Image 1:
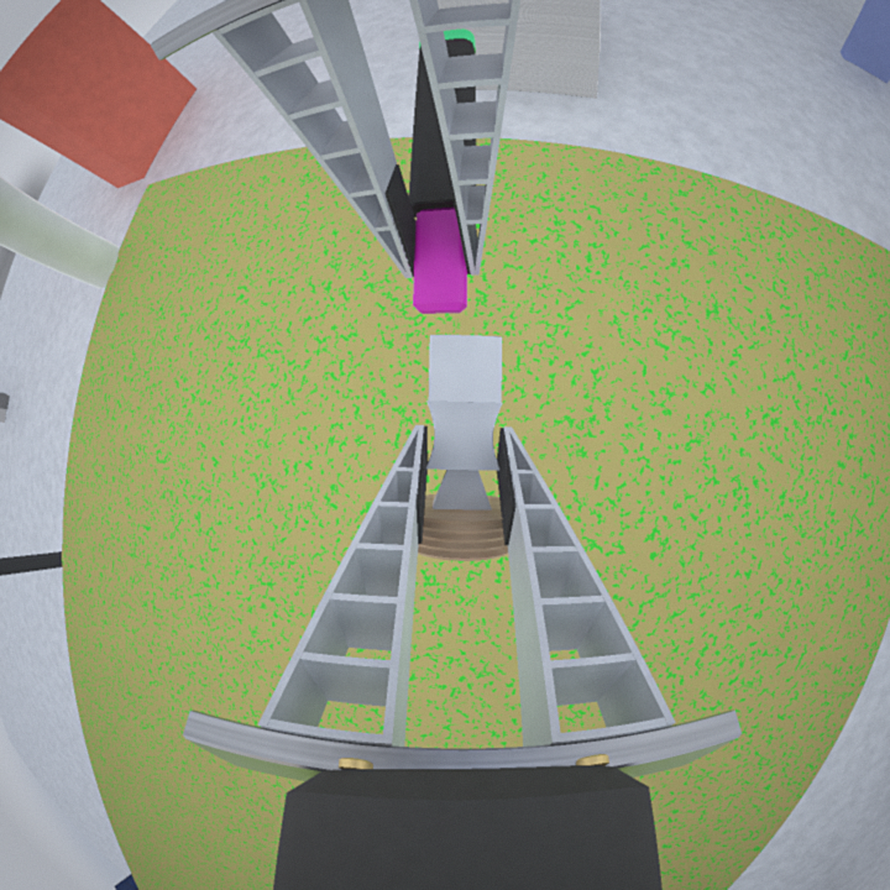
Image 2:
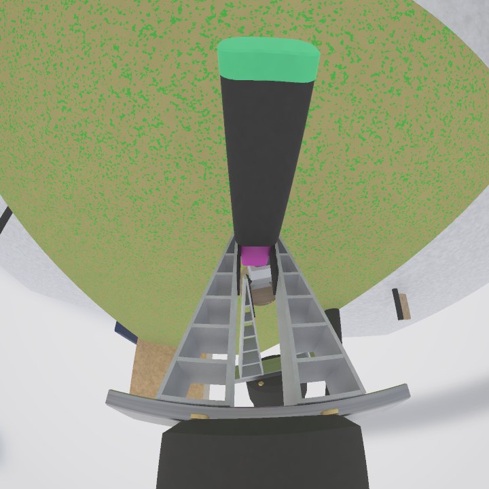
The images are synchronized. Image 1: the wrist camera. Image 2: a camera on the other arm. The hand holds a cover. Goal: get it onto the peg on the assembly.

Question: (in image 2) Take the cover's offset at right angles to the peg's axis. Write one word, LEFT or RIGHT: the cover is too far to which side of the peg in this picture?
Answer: RIGHT
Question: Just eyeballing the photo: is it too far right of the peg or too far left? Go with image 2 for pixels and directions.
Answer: It's too far right.
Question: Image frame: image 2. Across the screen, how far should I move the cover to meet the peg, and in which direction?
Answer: 7.1 mm to the left
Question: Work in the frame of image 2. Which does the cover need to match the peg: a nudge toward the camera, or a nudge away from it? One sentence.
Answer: It needs a nudge toward the camera.
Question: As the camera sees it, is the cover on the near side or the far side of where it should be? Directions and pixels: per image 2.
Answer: the far side
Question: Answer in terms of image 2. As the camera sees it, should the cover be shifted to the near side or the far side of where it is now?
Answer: the near side
